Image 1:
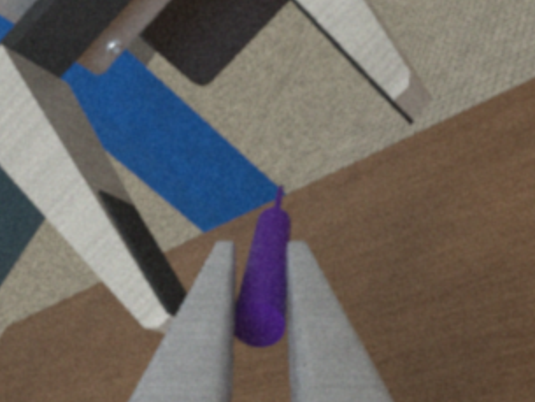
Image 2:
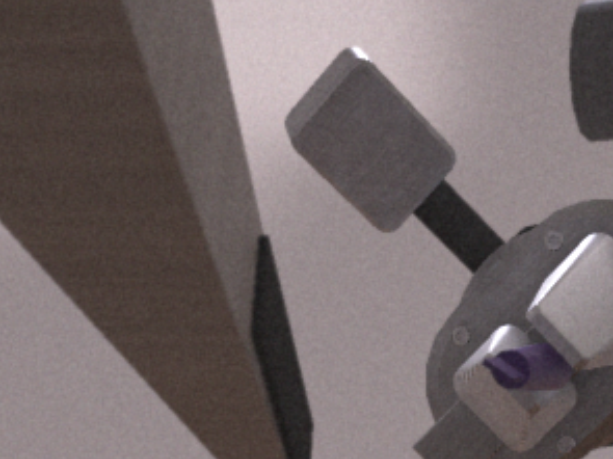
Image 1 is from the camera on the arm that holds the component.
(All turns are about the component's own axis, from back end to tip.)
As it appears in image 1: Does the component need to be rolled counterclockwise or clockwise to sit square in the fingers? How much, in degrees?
11° counterclockwise
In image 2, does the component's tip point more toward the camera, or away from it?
toward
